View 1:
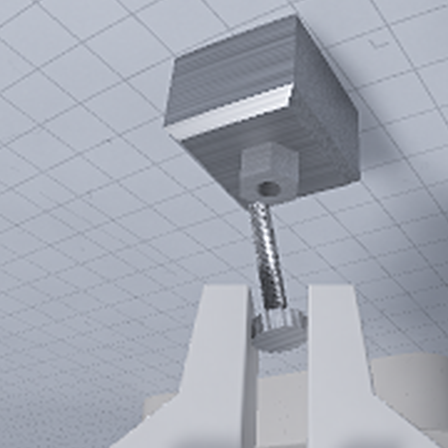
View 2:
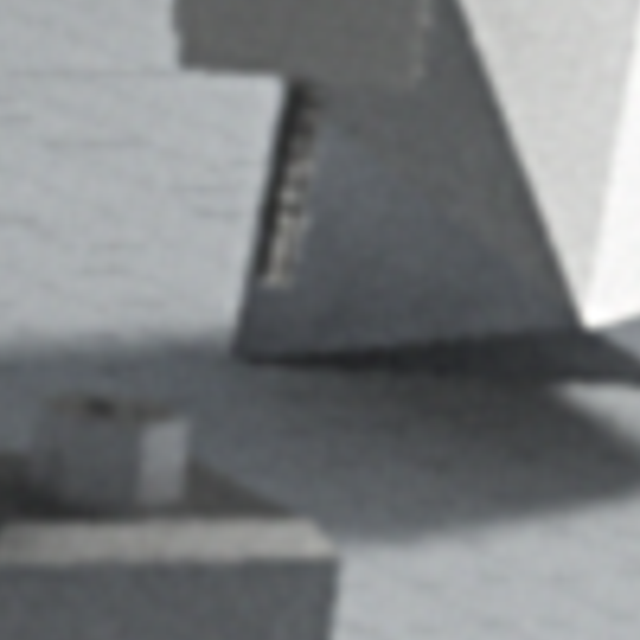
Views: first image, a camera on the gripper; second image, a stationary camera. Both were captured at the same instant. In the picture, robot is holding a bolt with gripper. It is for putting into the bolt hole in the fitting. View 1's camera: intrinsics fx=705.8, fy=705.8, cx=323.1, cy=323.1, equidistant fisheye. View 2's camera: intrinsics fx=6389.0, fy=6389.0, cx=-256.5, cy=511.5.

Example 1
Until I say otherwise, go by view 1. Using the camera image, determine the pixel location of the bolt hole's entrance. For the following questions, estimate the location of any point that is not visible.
(268, 189)
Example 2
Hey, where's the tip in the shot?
(259, 208)
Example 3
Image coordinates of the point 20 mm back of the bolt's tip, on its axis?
(281, 337)
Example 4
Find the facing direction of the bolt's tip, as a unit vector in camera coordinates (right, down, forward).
[-0.18, -0.87, 0.46]
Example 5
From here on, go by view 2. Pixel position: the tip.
(270, 277)
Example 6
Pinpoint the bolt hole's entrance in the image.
(112, 408)
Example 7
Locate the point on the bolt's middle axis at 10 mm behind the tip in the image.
(297, 136)
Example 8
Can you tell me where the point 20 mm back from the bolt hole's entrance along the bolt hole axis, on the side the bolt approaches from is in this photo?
(143, 111)
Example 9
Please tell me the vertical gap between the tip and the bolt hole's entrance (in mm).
9.7 mm
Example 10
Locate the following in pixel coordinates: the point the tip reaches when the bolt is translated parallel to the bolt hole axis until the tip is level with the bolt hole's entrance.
(254, 421)
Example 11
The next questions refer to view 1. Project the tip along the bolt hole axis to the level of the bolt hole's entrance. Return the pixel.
(262, 152)
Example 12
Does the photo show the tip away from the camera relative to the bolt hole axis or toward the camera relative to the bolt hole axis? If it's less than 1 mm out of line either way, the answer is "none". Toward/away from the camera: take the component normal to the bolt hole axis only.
toward
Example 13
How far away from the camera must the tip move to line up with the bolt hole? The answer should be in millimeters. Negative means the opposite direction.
9.4
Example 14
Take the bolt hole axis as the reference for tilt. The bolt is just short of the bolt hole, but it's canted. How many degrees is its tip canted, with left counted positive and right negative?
+10°
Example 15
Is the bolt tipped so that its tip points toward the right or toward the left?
Its tip points toward the left.
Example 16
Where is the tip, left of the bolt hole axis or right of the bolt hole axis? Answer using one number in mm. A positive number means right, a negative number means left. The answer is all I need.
-1.2
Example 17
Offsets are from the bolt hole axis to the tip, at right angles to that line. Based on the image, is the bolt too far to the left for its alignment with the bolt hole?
Yes
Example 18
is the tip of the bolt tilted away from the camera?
yes
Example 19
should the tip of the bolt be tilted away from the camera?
no
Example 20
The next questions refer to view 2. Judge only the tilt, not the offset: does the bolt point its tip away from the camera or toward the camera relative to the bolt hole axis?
away
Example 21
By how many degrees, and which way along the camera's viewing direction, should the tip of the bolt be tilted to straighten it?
10° toward the camera
